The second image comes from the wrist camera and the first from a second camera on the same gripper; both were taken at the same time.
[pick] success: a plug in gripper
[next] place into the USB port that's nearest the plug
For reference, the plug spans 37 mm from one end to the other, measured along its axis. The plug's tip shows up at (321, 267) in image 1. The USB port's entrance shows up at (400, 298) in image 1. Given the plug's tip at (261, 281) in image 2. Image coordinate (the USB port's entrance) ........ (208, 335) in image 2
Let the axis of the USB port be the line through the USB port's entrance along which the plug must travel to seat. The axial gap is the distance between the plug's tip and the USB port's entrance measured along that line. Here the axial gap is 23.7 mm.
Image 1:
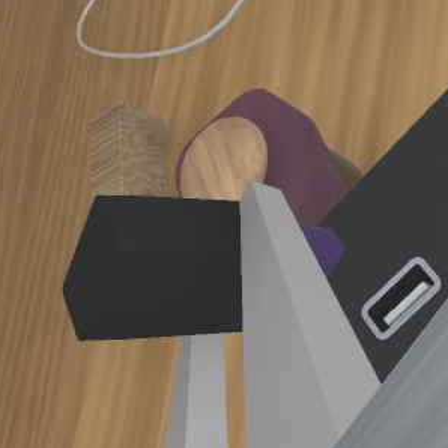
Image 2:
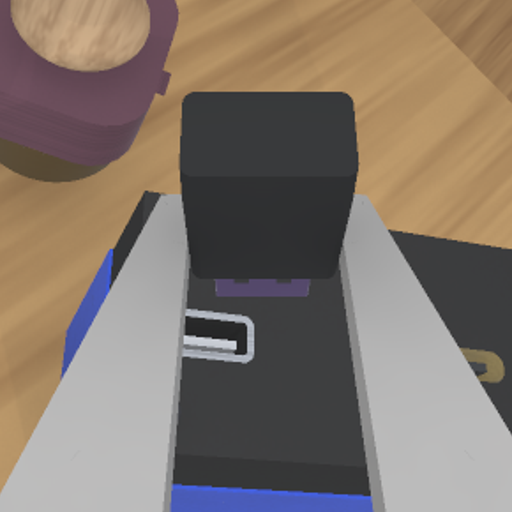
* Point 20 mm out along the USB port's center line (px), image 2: (252, 291)
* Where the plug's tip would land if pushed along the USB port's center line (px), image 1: (399, 298)
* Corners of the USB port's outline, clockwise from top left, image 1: (366, 311), (417, 262), (436, 284), (382, 334)
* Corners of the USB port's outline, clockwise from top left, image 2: (169, 314), (247, 323), (247, 355), (168, 347)

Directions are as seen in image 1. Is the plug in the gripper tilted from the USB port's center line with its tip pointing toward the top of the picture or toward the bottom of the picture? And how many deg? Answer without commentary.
16.6 degrees up

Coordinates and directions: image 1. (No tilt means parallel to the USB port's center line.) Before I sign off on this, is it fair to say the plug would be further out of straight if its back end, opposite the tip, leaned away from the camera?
Yes

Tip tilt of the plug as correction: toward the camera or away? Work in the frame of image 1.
As correction, the tip should be tilted 10.2° away from the camera.
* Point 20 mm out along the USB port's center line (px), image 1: (335, 272)
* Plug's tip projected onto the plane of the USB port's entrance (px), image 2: (208, 334)

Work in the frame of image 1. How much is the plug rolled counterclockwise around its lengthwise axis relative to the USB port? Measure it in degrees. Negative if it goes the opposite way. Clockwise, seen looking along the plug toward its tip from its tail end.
0.0
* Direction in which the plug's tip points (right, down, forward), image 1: [0.85, 0.06, 0.53]

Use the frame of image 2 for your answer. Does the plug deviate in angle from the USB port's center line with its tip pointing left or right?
Right

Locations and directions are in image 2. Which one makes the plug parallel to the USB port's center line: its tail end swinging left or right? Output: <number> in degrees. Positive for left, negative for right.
-19.4
